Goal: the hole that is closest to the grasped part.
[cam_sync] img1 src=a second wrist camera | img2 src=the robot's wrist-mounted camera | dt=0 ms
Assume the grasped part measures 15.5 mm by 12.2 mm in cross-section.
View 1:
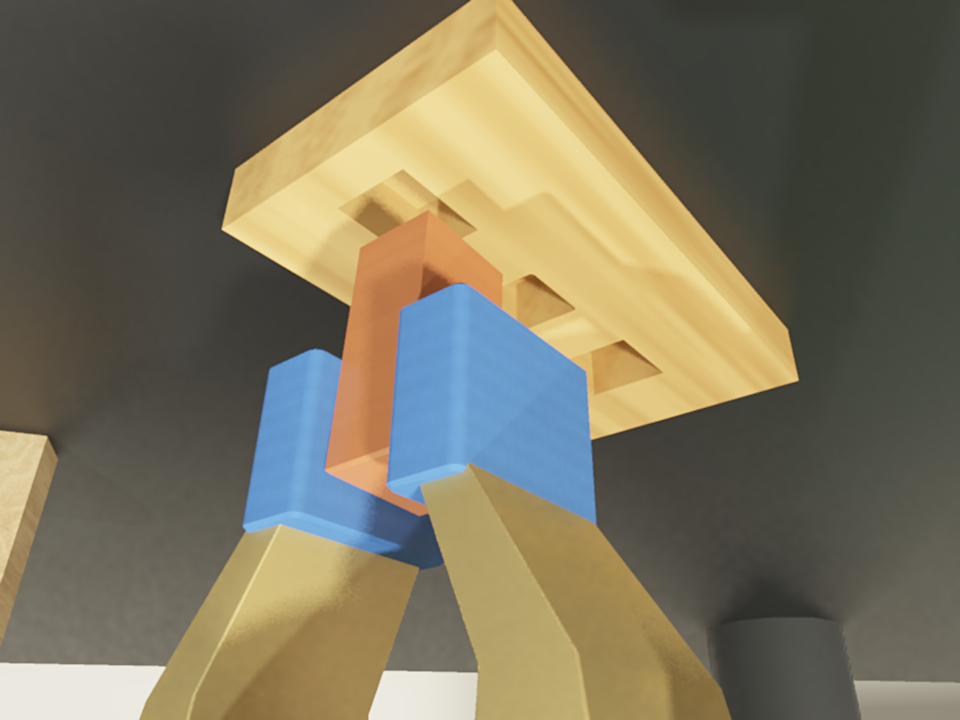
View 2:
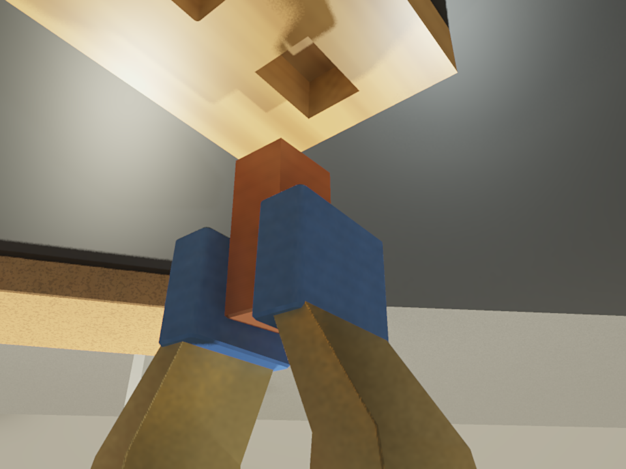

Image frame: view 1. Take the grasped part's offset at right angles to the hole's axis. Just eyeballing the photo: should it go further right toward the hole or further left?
It should go further left.
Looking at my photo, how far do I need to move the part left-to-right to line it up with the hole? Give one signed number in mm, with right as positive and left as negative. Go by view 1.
-3.8 mm
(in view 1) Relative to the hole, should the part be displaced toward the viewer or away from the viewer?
Away from the viewer
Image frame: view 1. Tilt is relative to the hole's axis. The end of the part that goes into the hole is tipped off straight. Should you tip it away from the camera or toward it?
toward
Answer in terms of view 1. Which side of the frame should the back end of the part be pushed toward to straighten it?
Right
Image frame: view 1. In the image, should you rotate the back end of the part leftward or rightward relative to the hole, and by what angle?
Rightward, 2°
